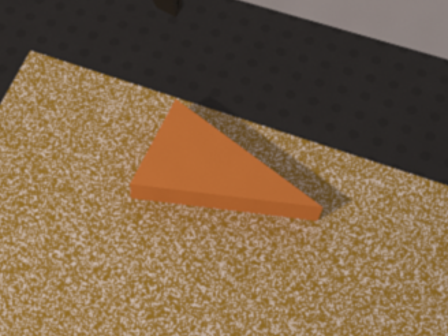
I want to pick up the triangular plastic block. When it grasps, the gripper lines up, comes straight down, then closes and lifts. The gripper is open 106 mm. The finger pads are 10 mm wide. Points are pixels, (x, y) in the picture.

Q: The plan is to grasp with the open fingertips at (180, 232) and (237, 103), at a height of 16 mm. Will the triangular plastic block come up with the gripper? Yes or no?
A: Yes
